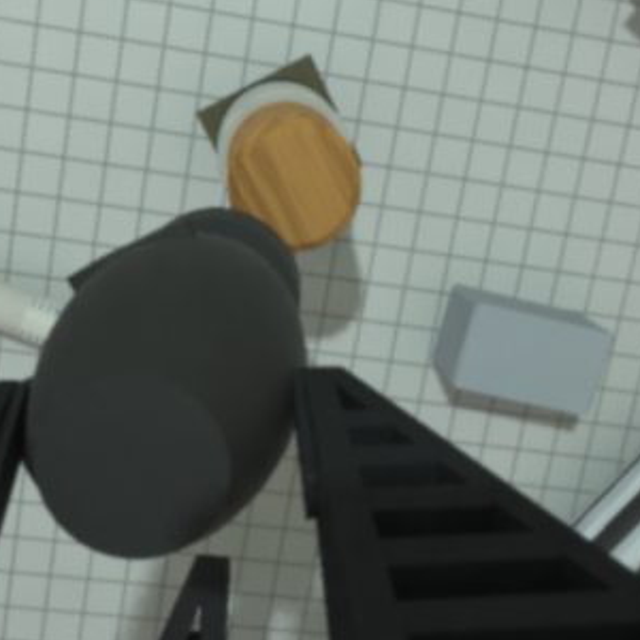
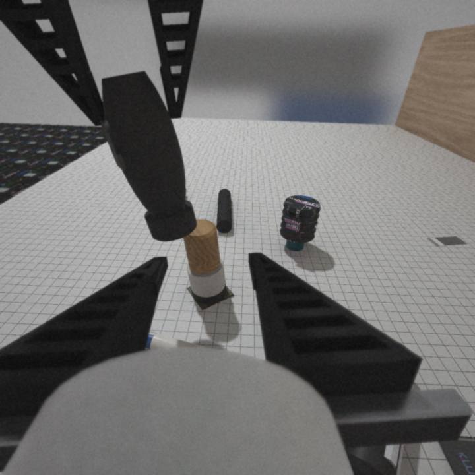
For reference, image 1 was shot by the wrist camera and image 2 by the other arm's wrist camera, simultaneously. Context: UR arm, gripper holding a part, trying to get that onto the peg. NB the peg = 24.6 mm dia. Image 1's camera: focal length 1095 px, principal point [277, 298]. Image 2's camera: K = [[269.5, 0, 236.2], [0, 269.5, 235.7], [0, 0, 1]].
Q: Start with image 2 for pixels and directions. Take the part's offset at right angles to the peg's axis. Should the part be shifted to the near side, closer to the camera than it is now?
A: No
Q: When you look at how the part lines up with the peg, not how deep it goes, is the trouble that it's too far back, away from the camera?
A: No
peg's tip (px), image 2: [198, 227]
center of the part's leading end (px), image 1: [217, 289]
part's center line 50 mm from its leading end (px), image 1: [178, 370]
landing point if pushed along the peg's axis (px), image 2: [177, 242]
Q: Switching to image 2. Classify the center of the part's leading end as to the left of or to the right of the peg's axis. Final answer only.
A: left
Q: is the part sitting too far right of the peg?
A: no
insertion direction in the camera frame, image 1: [-0.04, -0.27, 0.96]
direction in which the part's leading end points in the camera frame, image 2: [0.15, 0.82, 0.55]
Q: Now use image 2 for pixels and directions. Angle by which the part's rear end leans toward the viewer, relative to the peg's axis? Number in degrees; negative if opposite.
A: -4
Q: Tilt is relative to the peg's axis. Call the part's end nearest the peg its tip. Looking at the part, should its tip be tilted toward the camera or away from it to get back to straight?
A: away
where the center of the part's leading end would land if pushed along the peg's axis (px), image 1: [218, 273]
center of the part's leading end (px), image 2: [174, 228]
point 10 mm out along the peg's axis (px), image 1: [299, 198]
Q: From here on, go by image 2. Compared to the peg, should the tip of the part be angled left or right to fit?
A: Left.
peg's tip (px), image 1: [295, 188]
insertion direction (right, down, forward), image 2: [0.05, 0.80, 0.59]
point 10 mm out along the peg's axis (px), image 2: [197, 215]
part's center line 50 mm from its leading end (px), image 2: [148, 149]
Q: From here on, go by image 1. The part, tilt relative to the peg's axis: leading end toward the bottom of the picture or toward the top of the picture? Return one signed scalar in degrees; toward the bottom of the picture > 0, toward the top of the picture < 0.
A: 3
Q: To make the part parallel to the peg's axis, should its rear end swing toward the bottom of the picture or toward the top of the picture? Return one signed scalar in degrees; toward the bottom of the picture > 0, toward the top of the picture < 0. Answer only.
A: 3
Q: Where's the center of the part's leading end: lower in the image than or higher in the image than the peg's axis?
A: lower
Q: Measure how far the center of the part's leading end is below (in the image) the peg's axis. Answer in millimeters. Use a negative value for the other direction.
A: 15.7
